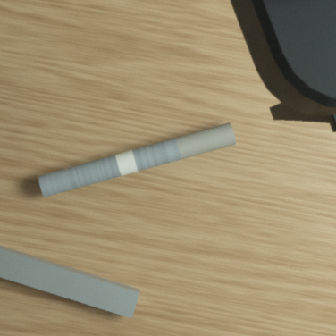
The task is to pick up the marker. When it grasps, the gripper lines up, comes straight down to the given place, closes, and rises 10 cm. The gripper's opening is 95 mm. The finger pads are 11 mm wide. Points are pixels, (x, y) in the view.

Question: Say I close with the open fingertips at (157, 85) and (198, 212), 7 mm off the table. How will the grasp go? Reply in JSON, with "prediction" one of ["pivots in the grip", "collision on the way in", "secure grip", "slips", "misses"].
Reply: {"prediction": "secure grip"}
